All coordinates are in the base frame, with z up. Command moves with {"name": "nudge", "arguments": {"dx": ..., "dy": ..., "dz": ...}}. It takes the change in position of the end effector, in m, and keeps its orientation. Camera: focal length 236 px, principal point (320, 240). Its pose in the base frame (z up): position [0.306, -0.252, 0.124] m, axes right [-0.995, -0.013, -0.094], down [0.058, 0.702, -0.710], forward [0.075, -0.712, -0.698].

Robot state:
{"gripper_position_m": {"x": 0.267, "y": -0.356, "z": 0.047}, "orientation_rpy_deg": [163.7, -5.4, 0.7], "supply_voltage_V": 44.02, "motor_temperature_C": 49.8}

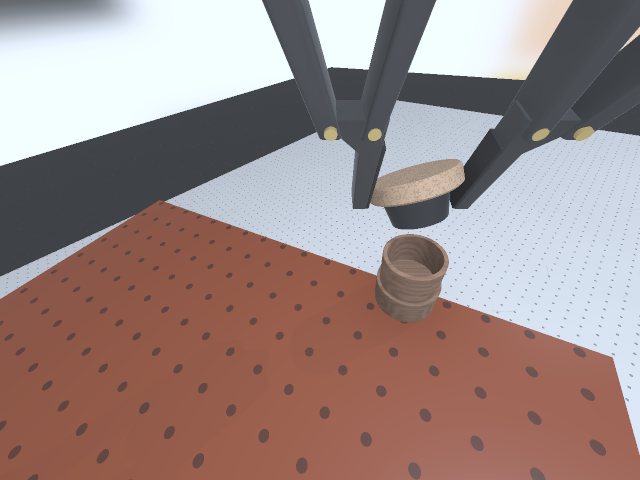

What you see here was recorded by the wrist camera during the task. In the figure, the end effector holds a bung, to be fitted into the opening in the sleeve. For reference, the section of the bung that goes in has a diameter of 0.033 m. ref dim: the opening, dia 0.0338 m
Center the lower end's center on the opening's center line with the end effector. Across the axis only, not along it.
{"name": "nudge", "arguments": {"dx": -0.003, "dy": 0.001, "dz": 0.000}}

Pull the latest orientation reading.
[163.7, -5.4, 0.7]
